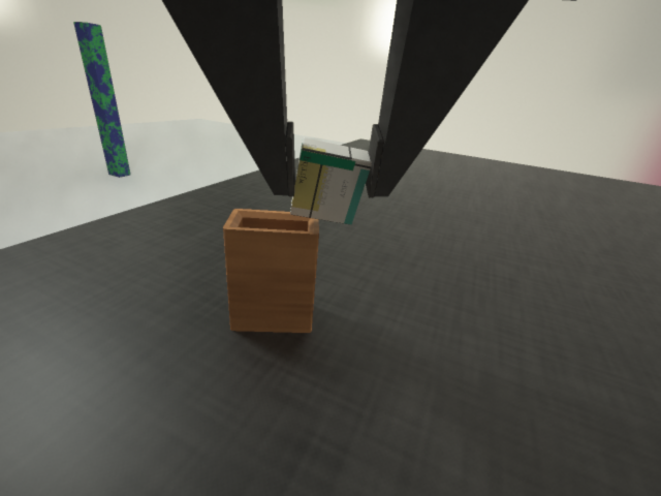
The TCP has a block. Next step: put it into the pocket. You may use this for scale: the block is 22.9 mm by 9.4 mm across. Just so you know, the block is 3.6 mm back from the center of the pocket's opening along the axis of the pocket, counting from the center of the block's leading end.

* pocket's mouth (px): x=274, y=220
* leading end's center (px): x=321, y=213
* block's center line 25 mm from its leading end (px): x=336, y=151
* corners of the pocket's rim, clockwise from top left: x=242, y=212, x=308, y=216, x=308, y=229, x=235, y=225
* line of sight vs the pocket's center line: 67.1 degrees
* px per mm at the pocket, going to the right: 2.7
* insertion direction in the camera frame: [-0.09, 0.89, 0.46]
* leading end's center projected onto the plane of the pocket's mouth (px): x=320, y=222
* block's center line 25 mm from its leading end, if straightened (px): x=326, y=144
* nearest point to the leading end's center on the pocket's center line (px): x=274, y=211
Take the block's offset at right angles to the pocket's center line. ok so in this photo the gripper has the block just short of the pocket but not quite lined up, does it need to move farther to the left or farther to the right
farther to the left
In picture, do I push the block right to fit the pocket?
No
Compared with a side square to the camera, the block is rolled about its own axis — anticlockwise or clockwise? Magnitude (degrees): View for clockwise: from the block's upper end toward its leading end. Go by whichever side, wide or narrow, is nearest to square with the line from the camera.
anticlockwise, 7.8 degrees
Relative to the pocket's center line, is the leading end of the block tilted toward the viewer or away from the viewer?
away
